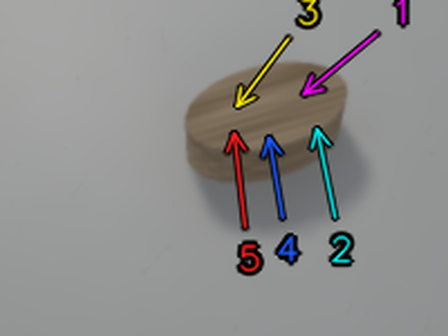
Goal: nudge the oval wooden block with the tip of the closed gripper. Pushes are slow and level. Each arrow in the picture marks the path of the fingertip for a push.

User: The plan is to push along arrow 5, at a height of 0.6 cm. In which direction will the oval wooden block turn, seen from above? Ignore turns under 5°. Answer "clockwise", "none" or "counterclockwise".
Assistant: clockwise
